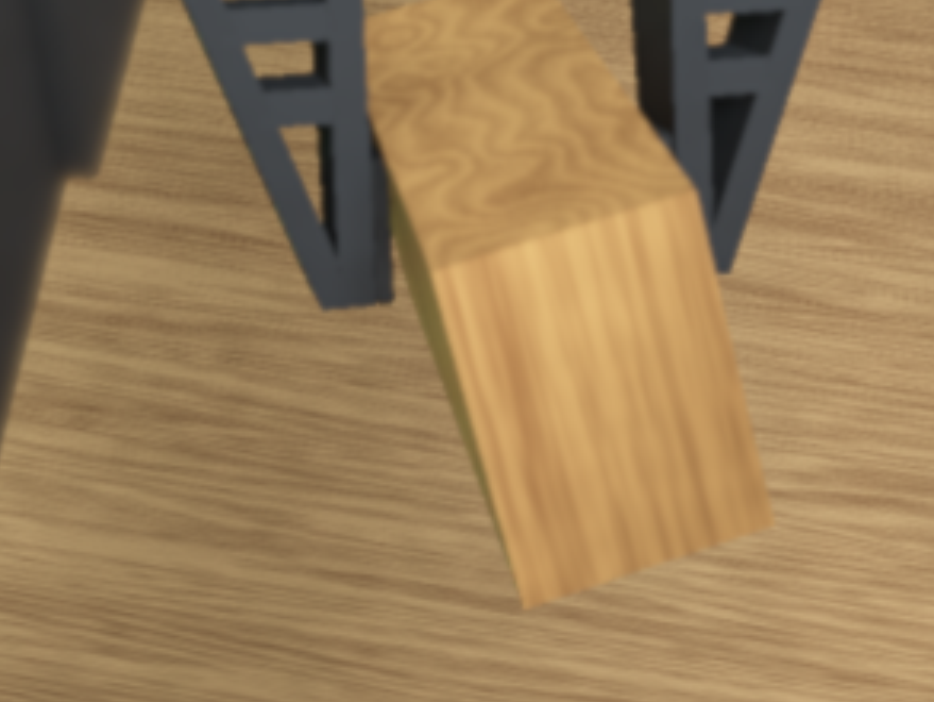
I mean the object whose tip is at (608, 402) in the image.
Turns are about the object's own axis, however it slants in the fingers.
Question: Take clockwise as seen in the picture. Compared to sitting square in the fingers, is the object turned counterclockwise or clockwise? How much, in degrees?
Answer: 13 deg counterclockwise
